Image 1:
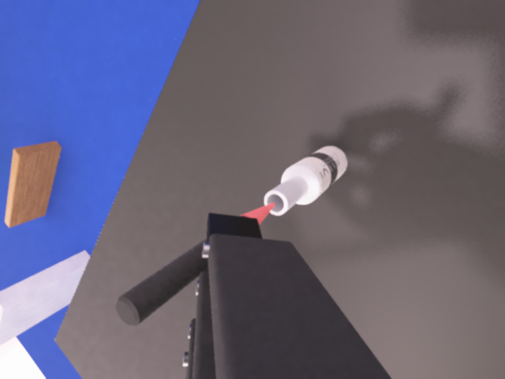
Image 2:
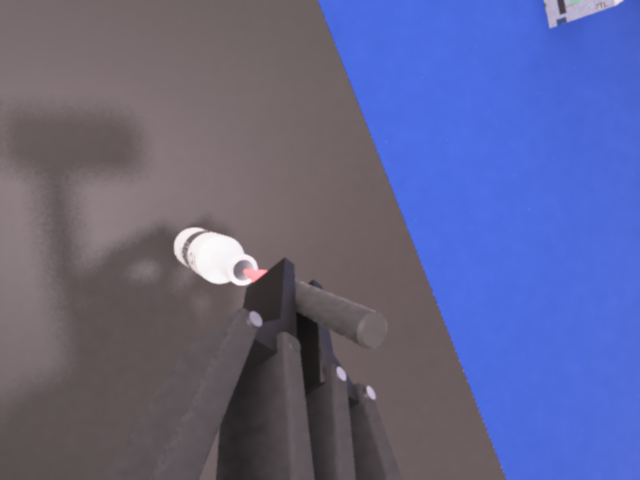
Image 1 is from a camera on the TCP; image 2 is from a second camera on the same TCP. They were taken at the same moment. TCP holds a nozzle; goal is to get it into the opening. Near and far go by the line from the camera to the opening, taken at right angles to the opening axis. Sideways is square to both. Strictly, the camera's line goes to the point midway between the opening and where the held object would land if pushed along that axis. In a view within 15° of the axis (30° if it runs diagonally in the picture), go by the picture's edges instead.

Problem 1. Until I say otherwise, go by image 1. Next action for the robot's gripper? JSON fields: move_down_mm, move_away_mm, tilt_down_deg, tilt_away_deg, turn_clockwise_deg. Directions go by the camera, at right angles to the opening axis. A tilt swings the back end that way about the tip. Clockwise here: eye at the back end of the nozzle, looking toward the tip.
{"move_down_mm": 0.1, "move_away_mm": 0.1, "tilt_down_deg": 0, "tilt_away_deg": 0, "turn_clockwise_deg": 0}
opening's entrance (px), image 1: [275, 203]
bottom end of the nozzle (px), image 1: [273, 204]
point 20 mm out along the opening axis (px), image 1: [257, 216]
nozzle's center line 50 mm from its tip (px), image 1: [220, 243]
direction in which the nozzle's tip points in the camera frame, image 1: [0.52, -0.30, 0.80]
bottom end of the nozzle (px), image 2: [245, 271]
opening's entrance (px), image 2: [243, 270]
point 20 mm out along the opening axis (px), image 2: [259, 277]
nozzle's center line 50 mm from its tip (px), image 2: [292, 293]
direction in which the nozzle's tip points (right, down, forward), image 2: [-0.51, -0.11, 0.85]
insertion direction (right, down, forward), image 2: [-0.51, -0.11, 0.86]
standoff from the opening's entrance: 2 mm
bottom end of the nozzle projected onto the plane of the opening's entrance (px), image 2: [243, 270]
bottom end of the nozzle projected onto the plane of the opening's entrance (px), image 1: [275, 203]
